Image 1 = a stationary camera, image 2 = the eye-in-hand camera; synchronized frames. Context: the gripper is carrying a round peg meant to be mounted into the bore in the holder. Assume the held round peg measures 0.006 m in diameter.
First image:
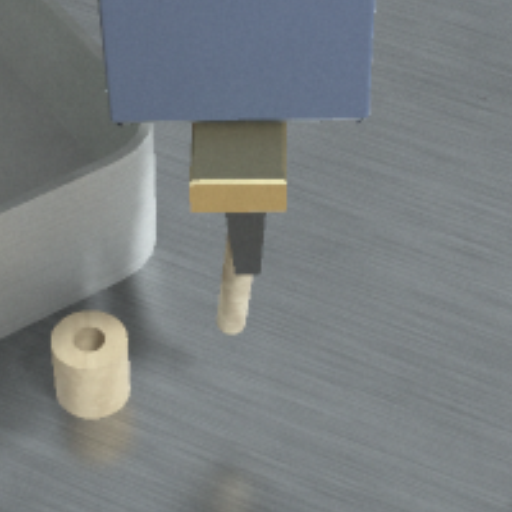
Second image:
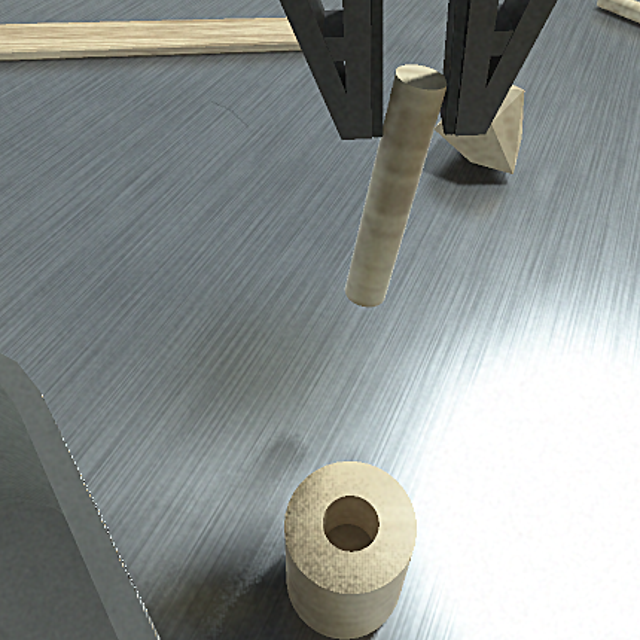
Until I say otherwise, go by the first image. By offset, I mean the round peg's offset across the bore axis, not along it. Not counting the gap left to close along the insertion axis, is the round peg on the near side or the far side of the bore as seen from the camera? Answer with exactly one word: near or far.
near

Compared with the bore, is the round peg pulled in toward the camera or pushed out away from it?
Pulled in

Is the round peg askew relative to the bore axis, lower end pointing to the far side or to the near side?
far side

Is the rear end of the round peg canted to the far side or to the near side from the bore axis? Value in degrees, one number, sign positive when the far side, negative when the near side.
-7

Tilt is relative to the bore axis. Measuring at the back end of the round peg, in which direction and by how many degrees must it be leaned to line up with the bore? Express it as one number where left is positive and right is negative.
+3°

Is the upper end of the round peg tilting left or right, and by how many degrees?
Right, 3 degrees

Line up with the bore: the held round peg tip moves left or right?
left

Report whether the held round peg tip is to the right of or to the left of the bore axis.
right
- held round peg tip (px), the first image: (230, 322)
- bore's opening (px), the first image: (89, 339)
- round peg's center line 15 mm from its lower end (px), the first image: (236, 279)
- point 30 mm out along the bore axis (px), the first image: (80, 240)
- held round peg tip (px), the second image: (365, 292)
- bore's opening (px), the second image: (350, 522)
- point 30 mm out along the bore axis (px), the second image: (368, 382)
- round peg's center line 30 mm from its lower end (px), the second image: (412, 110)
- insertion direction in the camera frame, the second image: [-0.06, 0.71, 0.70]
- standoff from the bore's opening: 9.1 mm
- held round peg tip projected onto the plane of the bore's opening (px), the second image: (361, 331)
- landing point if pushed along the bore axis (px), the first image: (230, 350)
